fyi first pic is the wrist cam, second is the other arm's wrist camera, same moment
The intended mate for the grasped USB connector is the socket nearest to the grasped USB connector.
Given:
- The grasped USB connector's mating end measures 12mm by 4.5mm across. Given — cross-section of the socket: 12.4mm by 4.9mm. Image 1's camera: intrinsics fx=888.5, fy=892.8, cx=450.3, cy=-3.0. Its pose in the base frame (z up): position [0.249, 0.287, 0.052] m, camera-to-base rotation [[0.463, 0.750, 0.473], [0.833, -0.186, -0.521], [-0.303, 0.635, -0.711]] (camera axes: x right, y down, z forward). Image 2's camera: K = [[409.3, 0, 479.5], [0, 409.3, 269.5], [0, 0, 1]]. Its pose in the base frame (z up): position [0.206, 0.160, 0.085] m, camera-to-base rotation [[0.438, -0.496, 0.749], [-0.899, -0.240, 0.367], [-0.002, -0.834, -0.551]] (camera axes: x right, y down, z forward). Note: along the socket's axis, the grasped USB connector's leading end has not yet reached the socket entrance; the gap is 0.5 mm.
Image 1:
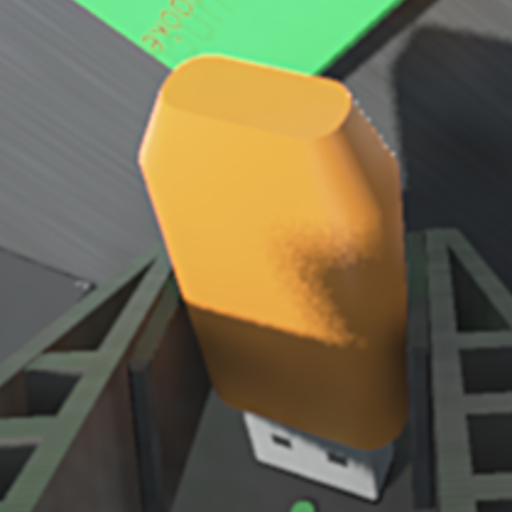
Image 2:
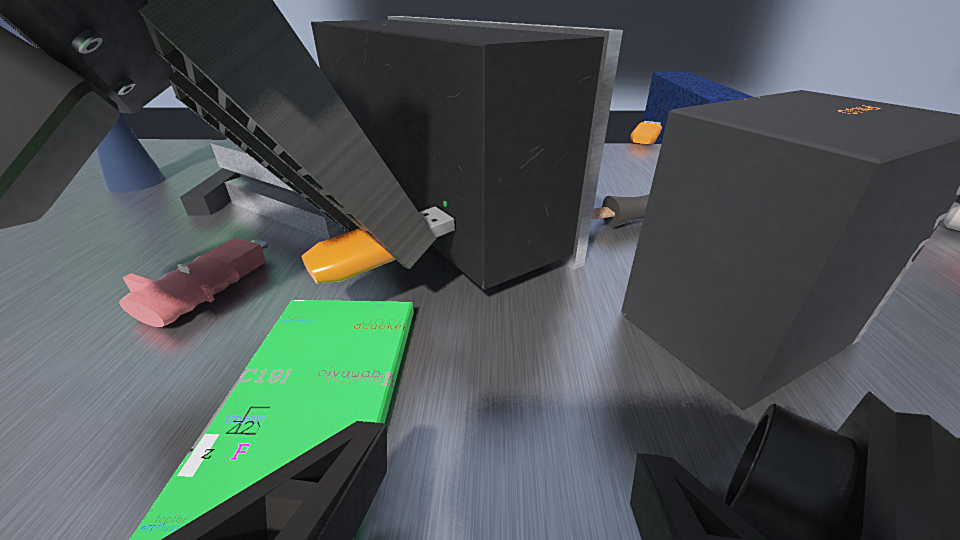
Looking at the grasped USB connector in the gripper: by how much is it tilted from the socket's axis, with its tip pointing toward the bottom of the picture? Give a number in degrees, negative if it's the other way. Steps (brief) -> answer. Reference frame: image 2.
Tip at (445, 217)
30 mm back along its center line: (362, 249)
If it were straight, that would be at (360, 242)
The difference has a component of 7.1 px toward the bottom of the picture
At about 3.29 px/mm, that's 7.1 / 3.29 = 2.2 mm
Its tail end leans asin(2.2 / 30) = 4° that way, so its tip points toward the top of the picture
Answer: -4
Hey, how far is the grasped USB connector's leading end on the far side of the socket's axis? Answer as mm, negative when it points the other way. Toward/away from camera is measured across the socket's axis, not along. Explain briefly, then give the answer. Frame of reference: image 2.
Image 2: tip at (445, 217), socket at (446, 218)
Image 1: tip at (325, 456), socket at (326, 456)
Let g be the gap along the axis, d the offset away from image 2's camera, and s the offset downward in image 2
s ≈ -0.2 mm
In image 2 it looks 0.4 mm out along the axis: 0.9 g + 0.43 d = 0.4
In image 1 it looks -0.1 mm across the axis (right is positive): 1.0 d + 0.1 s = -0.1
Solving: g = 0.5 mm, d = -0.1 mm
Answer: -0.1
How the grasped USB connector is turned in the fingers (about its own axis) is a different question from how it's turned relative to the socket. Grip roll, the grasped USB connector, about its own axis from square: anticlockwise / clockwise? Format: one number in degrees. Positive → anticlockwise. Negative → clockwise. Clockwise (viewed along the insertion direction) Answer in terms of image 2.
-21
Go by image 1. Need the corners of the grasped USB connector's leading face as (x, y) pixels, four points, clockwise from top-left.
(278, 414), (394, 452), (376, 501), (256, 459)
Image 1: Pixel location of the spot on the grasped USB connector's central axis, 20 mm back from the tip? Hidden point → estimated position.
(302, 337)
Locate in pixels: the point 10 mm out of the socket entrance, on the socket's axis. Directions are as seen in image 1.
(317, 409)
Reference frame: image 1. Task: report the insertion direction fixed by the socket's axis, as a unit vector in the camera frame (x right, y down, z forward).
[-0.02, 0.74, 0.67]
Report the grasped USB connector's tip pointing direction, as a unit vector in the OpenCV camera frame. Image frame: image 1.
[0.00, 0.79, 0.62]
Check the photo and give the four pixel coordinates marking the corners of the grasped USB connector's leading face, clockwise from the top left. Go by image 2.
(435, 206), (454, 218), (455, 230), (436, 217)
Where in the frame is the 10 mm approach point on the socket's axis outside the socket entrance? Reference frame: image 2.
(420, 225)
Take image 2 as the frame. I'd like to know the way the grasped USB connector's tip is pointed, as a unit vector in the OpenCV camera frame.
[0.80, -0.38, 0.46]
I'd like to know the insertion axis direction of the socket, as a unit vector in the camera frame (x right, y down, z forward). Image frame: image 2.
[0.83, -0.31, 0.47]
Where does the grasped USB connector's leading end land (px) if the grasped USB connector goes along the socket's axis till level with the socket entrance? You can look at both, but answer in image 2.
(446, 217)
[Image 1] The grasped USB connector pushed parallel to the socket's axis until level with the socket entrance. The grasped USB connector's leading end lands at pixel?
(326, 458)
